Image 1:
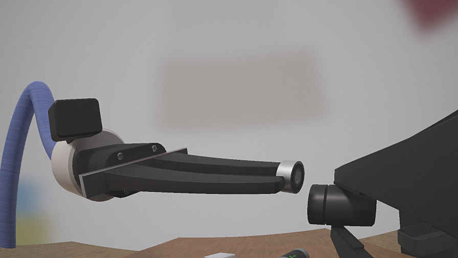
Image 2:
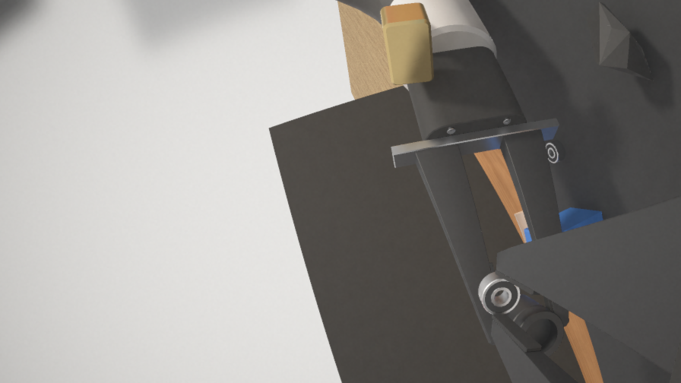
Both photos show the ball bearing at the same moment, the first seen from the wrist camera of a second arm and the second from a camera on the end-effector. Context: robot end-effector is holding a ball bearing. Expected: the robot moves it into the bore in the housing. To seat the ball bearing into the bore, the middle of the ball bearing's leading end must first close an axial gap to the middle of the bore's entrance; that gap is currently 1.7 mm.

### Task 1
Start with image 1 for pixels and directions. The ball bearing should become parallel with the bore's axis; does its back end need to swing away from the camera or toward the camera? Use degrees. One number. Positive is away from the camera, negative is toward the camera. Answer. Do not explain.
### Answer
-10
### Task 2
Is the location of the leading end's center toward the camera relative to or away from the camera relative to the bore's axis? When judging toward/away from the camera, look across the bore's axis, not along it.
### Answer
Toward
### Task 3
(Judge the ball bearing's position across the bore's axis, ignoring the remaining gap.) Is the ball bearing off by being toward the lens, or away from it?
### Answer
Toward the lens, 30.0 mm.
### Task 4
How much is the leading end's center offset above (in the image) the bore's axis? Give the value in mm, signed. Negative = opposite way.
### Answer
14.3
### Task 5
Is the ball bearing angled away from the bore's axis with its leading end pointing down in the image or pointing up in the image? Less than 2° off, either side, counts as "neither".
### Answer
Down
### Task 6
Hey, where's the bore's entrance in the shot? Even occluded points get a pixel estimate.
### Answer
(311, 204)
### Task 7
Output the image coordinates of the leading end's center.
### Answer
(297, 177)
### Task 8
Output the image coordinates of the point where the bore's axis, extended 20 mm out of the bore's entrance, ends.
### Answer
(280, 202)
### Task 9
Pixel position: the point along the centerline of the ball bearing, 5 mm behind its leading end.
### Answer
(288, 176)
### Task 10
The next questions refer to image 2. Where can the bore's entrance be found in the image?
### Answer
(541, 336)
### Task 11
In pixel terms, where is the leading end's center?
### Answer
(497, 289)
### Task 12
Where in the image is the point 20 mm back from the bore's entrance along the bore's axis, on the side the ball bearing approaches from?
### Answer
(559, 351)
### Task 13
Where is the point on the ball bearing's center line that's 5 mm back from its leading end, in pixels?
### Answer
(499, 294)
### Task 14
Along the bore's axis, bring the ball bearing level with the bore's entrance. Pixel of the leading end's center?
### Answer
(495, 288)
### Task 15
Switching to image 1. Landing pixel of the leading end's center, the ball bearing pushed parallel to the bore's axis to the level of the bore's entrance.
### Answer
(301, 177)
